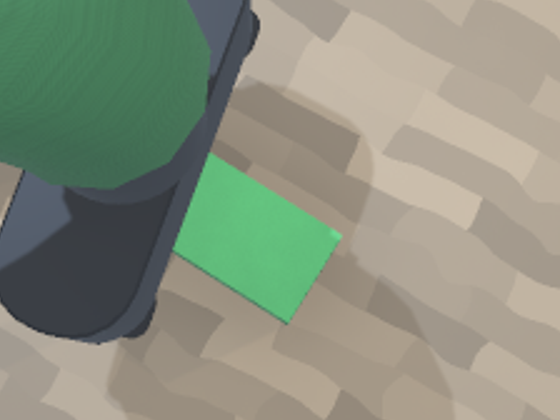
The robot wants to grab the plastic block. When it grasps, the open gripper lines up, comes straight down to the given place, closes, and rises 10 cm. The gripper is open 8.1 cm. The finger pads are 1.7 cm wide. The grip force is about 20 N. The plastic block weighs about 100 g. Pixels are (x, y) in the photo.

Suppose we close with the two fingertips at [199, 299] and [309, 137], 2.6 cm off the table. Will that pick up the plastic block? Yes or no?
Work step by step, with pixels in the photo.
Way in: clear.
The fingers overlap it by 0.7 cm from their tips.
Width at the pads: 4.1 cm
Once gripped, the pads press on it head-on.
Weight: about 100 g
Center of mass: [232, 230], 0.5 cm horizontally from the middle of where it's gripped
The pads can hold that.
Answer: Yes
